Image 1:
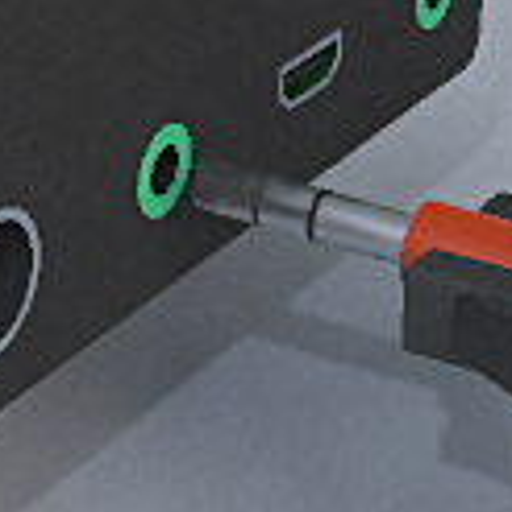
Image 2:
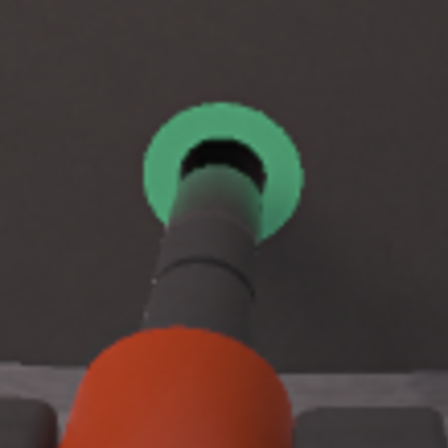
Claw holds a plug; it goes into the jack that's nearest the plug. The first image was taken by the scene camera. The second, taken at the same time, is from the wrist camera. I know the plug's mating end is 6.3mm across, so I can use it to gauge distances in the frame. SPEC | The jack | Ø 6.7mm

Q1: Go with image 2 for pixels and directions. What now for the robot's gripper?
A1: It's lined up and straight, so slide it straight in.

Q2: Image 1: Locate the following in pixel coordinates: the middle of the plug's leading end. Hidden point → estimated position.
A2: (199, 180)

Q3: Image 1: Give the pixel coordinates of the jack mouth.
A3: (164, 170)

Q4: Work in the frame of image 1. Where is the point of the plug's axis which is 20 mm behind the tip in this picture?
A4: (345, 222)

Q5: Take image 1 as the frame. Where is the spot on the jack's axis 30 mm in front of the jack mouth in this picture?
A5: (382, 233)

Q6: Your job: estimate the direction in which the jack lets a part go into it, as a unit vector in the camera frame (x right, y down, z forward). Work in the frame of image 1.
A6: [-0.85, -0.26, 0.45]

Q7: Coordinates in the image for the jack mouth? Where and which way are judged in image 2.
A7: (222, 177)

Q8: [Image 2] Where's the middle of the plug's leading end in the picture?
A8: (218, 202)

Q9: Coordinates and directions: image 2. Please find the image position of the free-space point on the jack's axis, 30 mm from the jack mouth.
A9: (190, 372)

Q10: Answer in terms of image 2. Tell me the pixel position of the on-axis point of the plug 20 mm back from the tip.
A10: (197, 330)

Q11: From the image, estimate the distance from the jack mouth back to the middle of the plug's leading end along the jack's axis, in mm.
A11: 5.0

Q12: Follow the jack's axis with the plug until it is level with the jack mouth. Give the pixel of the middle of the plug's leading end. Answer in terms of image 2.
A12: (222, 177)

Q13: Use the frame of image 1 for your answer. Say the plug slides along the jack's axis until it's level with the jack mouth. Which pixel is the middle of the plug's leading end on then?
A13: (164, 170)
